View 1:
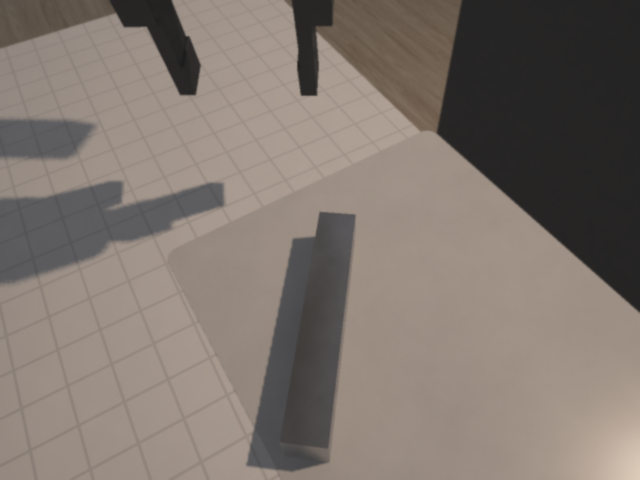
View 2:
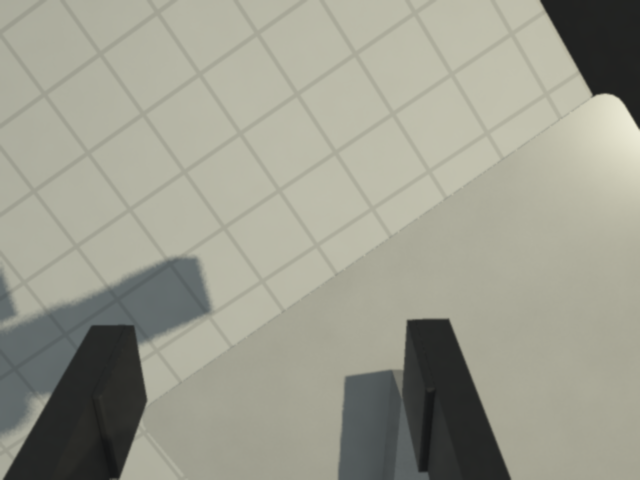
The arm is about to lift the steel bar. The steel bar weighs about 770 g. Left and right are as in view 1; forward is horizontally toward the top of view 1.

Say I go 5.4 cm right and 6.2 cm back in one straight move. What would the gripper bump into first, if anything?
Nothing
